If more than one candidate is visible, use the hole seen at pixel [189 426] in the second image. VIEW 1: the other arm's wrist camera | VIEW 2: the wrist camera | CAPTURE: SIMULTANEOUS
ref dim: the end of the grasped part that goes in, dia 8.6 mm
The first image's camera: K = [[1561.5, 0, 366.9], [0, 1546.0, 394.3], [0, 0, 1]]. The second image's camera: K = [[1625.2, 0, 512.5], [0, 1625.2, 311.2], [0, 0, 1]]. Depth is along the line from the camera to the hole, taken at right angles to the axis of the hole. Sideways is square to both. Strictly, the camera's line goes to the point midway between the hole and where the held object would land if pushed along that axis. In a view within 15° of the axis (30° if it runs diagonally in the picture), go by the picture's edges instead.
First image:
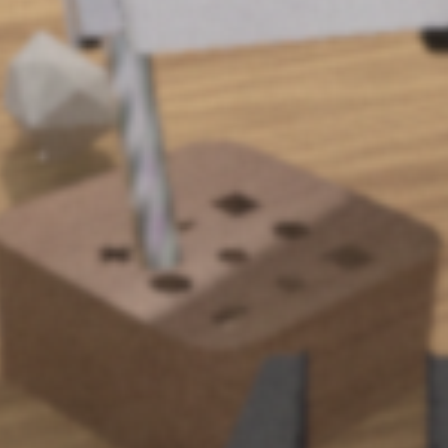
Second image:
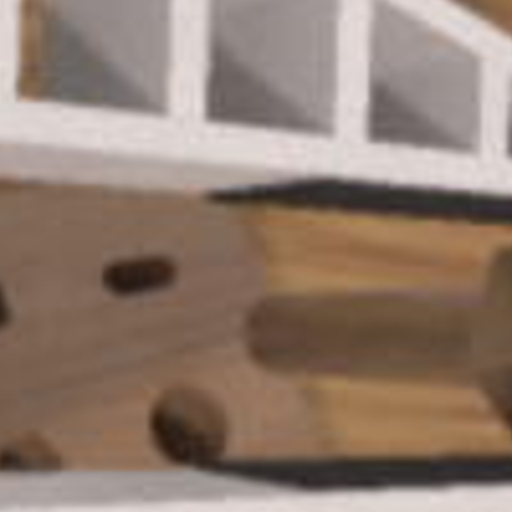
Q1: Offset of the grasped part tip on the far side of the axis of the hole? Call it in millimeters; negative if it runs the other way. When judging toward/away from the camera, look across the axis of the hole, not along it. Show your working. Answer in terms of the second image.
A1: The second image: tip at (281, 333), hole at (189, 426)
The first image: tip at (160, 264), hole at (170, 283)
Let g be the gap along the axis, d the offset away from the second image's camera, and s the offset downward in the second image
s ≈ -3.4 mm
In the second image it looks 12.5 mm out along the axis: 0.49 g + 0.87 d + 0.02 s = 12.5
In the first image it looks 3.6 mm out along the axis: 0.87 g - 0.42 d + 0.26 s = 3.6
Solving: g = 9.5 mm, d = 9.1 mm
Answer: 9.1

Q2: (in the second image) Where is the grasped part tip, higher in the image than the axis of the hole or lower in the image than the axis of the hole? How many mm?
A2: Higher, 3.4 mm

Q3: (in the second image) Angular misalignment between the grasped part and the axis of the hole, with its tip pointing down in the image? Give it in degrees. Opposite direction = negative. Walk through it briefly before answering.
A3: Tip at (281, 333)
30 mm back along its center line: (451, 337)
If it were straight, that would be at (447, 231)
The difference has a component of 93.5 px down in the image
At about 11.59 px/mm, that's 93.5 / 11.59 = 8.1 mm
Its back end leans asin(8.1 / 30) = 16° that way, so its tip points up in the image
Answer: -16

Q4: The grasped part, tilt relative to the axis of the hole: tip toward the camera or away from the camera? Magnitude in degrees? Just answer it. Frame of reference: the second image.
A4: Away, 9°
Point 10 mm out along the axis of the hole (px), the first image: (170, 239)
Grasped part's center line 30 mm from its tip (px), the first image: (136, 108)
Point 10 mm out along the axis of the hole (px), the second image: (234, 401)
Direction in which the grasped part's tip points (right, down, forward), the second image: [-0.60, 0.00, 0.80]
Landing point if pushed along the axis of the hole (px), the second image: (238, 359)
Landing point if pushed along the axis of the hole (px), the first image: (160, 307)

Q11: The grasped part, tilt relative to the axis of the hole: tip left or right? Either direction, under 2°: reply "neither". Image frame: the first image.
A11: Right

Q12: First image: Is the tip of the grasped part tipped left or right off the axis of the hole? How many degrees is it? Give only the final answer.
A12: Right, 9°
